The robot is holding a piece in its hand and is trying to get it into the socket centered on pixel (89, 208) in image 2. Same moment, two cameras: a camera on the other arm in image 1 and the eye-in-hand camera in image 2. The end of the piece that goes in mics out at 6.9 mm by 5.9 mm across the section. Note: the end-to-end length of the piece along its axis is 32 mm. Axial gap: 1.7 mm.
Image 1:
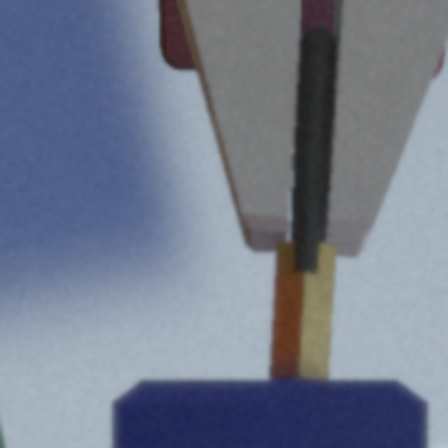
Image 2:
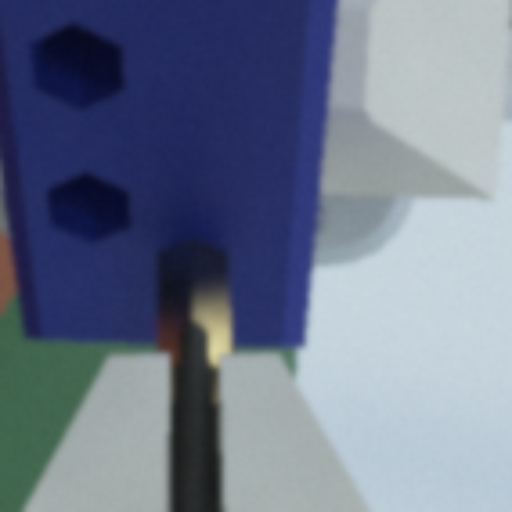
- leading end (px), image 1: (298, 383)
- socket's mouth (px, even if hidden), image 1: (213, 406)
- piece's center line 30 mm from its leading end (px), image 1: (315, 74)
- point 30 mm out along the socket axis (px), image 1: (213, 116)
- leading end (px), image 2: (192, 264)
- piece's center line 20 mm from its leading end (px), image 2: (194, 456)
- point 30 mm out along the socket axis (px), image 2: (48, 501)
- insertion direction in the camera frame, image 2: [0.06, -0.79, 0.61]
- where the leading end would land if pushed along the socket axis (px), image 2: (193, 250)
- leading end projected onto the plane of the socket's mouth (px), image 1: (298, 400)

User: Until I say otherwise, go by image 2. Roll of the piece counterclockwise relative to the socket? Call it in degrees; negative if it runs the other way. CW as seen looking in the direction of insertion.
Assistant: 0

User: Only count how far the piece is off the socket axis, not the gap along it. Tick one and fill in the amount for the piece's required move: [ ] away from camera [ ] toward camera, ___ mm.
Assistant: Toward camera, 3.5 mm

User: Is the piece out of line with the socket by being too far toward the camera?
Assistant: No

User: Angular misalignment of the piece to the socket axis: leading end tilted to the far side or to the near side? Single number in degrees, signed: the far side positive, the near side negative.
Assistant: -2

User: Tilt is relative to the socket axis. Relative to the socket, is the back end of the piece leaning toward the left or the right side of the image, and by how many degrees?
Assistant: Toward the right side, 3 degrees

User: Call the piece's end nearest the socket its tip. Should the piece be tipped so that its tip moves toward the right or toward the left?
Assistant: Its tip should move toward the right.

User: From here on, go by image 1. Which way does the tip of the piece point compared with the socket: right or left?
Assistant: Left

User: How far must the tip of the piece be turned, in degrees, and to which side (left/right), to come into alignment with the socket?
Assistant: 3 degrees, right
